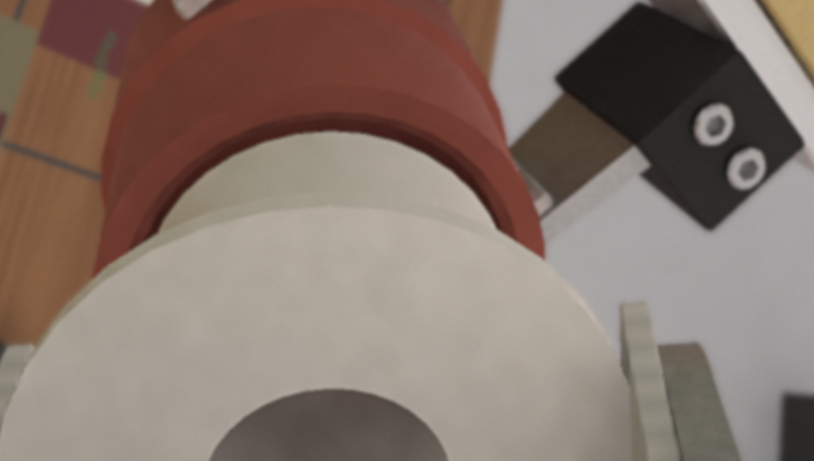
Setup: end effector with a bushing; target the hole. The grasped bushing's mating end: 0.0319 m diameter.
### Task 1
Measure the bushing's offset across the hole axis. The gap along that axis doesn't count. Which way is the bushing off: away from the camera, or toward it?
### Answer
toward

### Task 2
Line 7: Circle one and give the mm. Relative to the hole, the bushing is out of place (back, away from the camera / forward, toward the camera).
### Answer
Forward, toward the camera, 3.1 mm

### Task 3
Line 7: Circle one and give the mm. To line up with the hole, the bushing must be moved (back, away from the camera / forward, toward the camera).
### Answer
Back, away from the camera, 3.1 mm

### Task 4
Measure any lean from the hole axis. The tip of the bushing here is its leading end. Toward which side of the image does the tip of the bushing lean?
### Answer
Right

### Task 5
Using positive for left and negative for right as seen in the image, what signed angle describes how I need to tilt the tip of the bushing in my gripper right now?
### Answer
5°

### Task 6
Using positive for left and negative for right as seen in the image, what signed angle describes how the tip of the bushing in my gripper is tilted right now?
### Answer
-5°

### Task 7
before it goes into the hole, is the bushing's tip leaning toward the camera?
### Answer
no
